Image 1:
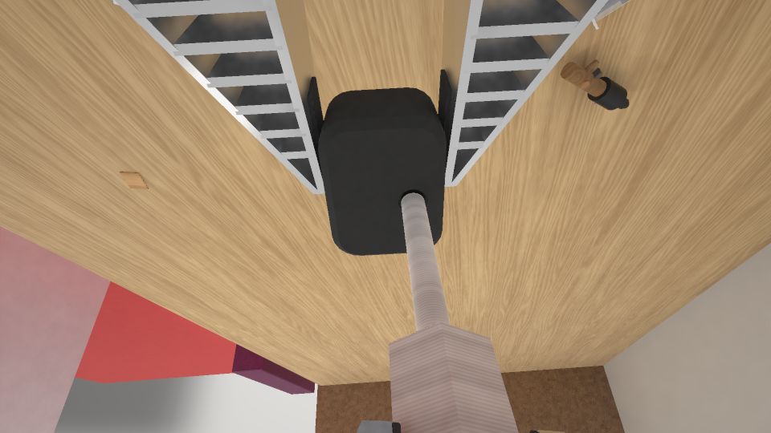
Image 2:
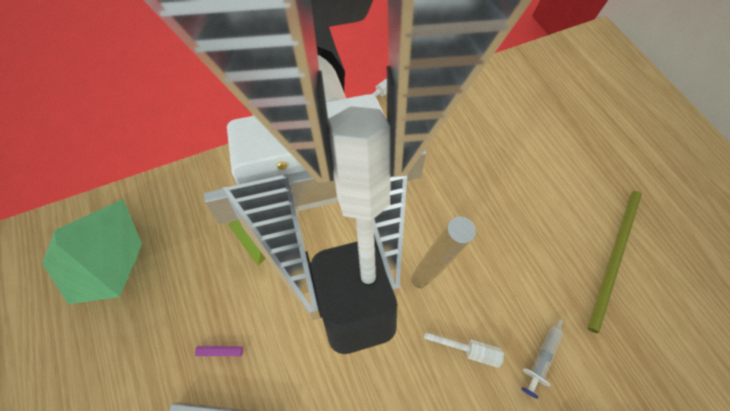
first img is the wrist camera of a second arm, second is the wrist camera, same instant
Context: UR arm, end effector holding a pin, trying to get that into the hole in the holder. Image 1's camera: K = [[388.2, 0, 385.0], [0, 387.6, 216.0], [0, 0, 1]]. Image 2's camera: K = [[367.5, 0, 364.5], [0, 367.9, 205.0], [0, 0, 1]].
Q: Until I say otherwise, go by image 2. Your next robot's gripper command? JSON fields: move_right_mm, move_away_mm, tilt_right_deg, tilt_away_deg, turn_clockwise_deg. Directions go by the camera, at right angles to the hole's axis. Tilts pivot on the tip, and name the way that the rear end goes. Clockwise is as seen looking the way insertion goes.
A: {"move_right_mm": 0.1, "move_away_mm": 0.1, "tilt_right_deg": 0, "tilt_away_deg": 0, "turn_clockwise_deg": 0}
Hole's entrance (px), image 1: (413, 201)
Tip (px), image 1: (412, 202)
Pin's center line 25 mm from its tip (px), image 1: (425, 277)
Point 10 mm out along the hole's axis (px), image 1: (417, 226)
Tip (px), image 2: (368, 277)
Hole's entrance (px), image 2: (368, 277)
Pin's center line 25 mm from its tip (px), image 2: (365, 236)
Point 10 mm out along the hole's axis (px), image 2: (367, 262)
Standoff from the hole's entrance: 0.4 mm
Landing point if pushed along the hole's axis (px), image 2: (368, 277)
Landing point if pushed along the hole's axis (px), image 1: (412, 201)
